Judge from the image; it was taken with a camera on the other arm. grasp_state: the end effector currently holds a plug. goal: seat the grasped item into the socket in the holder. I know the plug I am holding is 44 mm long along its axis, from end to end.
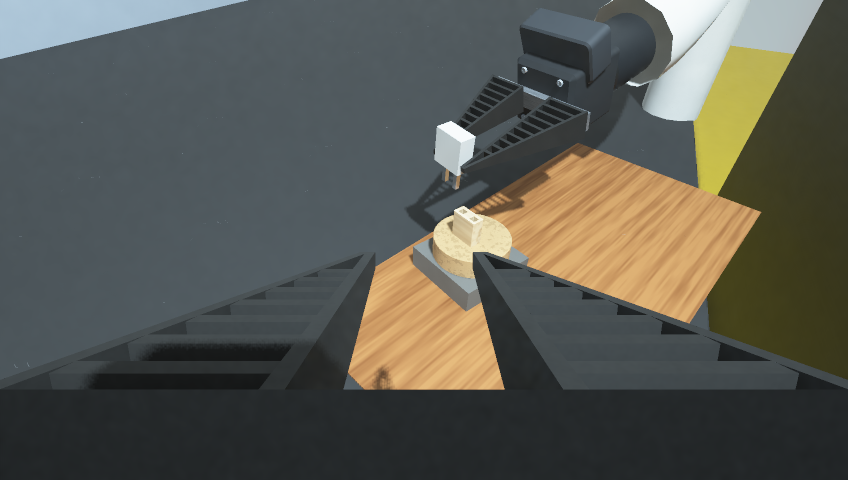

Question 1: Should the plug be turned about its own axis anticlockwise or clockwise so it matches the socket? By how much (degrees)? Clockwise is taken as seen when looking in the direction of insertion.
0 degrees
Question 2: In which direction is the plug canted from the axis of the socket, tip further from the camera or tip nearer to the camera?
further
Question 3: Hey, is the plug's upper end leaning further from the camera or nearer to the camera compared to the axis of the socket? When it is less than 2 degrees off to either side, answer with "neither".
nearer
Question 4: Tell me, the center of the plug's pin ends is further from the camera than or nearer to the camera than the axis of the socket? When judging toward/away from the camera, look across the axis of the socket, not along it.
further
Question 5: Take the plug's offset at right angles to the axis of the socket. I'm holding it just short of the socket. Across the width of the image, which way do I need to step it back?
To the right.
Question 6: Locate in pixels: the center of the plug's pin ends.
[450, 183]
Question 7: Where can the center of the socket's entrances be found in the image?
[468, 214]
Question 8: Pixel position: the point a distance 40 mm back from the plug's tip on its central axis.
[455, 136]
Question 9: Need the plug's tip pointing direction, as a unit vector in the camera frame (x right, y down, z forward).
[-0.05, 0.72, 0.69]
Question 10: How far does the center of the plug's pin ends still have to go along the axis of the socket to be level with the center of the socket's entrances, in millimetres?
17.4 mm
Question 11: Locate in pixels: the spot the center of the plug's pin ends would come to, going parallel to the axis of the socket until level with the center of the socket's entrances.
[448, 203]
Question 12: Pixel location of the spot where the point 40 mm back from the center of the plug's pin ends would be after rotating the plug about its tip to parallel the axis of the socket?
[454, 134]
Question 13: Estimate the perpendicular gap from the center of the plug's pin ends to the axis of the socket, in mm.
20.4 mm
